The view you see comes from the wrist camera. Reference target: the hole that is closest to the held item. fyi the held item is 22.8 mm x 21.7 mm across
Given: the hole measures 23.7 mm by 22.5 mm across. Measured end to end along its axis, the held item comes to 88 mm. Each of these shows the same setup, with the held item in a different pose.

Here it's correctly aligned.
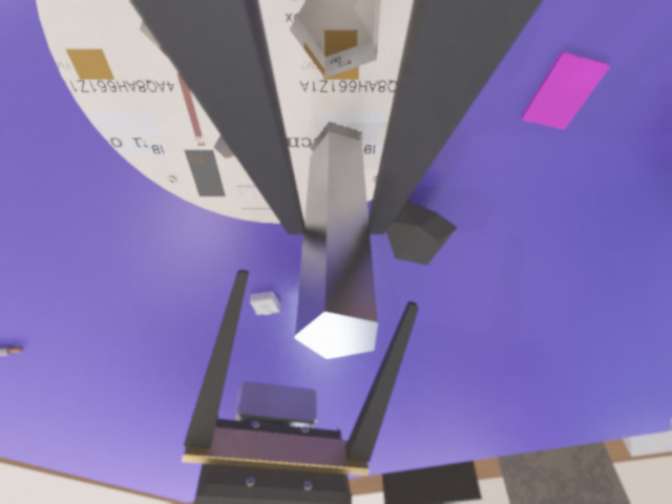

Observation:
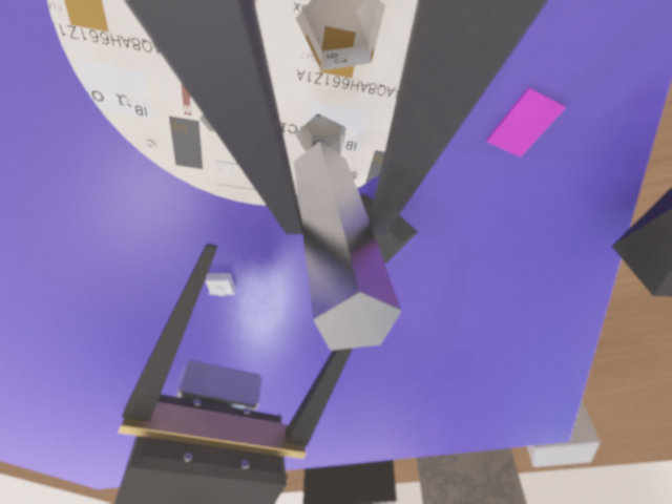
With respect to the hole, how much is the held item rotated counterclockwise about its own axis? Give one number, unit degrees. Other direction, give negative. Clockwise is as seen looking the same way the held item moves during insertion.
-9
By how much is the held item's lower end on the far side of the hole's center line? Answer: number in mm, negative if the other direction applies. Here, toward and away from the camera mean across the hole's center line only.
3.8
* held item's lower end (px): [320, 167]
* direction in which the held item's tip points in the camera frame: [-0.14, -0.63, 0.76]

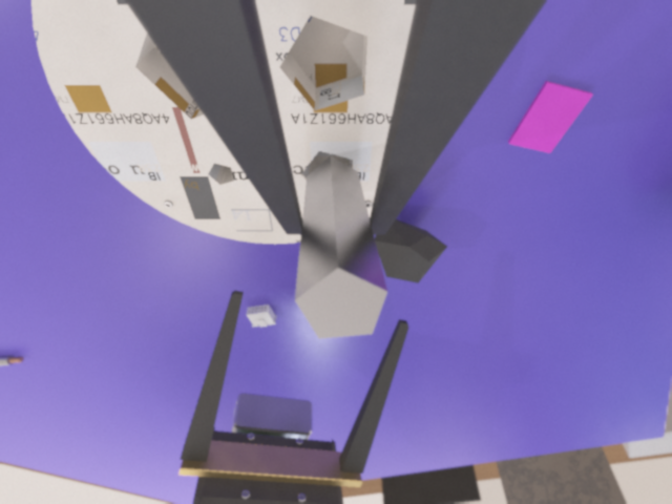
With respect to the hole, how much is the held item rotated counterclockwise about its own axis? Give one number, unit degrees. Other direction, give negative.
-13
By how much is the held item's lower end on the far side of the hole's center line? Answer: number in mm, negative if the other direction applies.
1.1
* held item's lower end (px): [333, 182]
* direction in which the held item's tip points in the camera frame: [-0.03, -0.51, 0.86]

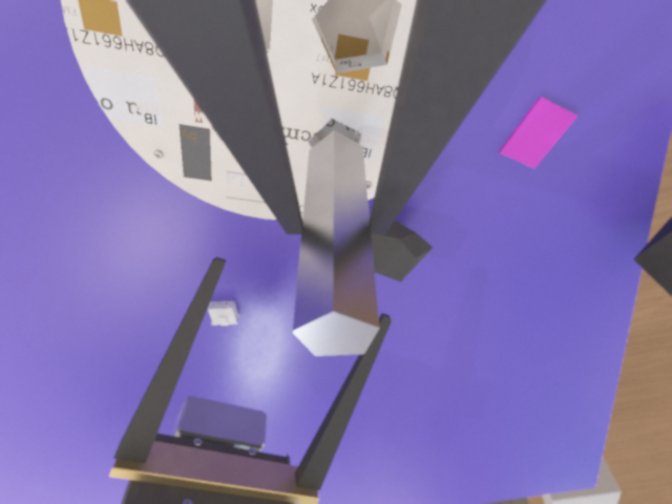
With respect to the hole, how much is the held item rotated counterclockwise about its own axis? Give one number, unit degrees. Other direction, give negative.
-3
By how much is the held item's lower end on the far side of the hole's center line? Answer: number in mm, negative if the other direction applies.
-0.2
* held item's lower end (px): [336, 155]
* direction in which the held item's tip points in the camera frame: [0.00, -0.73, 0.69]

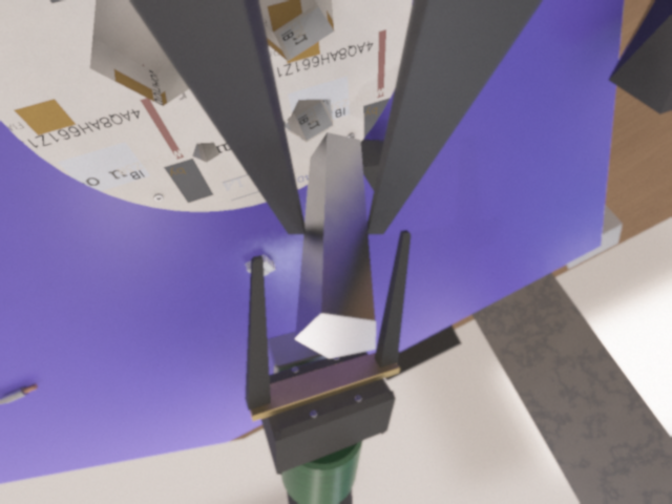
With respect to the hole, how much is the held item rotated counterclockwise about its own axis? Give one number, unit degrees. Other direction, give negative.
-2
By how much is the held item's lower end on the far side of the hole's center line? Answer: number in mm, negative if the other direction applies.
2.9
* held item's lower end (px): [338, 155]
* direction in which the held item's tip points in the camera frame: [0.00, -0.73, 0.69]

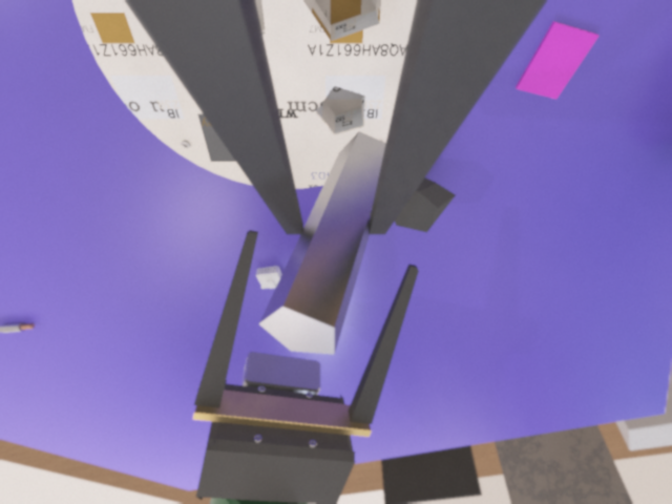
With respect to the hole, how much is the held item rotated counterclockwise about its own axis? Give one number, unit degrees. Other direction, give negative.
0
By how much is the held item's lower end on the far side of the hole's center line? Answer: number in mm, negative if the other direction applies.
6.2
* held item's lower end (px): [366, 156]
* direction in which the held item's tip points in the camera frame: [0.26, -0.71, 0.66]

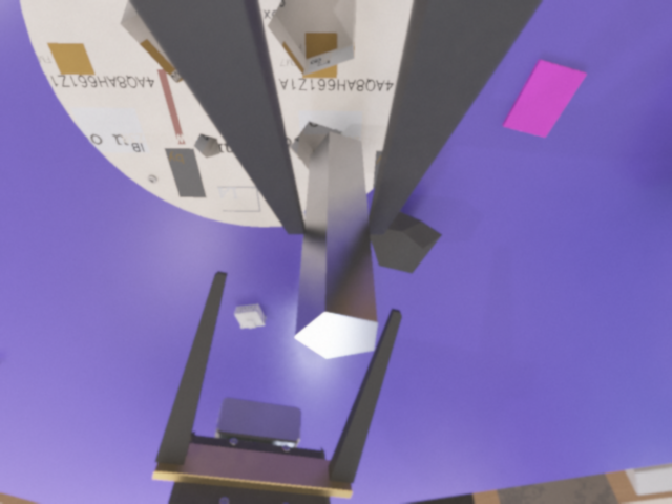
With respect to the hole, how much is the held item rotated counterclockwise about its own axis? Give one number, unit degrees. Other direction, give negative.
1
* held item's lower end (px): [338, 155]
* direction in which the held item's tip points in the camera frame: [0.00, -0.73, 0.69]

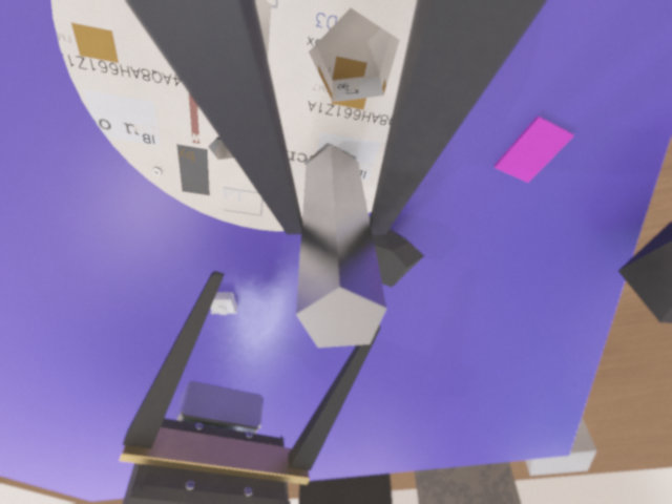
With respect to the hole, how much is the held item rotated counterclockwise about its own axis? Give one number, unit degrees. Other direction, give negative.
-4
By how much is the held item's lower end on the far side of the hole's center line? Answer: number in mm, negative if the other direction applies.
-2.4
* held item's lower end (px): [332, 171]
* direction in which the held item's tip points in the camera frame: [-0.04, -0.61, 0.79]
